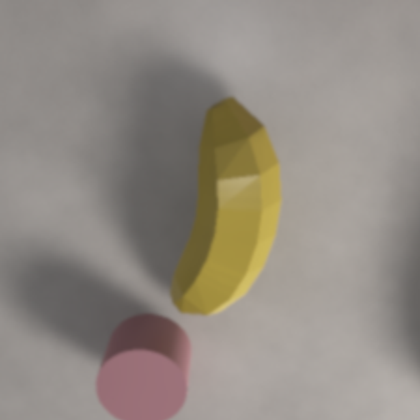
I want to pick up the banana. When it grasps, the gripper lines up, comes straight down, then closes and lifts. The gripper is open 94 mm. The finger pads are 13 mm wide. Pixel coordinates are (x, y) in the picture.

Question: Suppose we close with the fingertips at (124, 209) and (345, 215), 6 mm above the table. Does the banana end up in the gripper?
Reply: Yes.
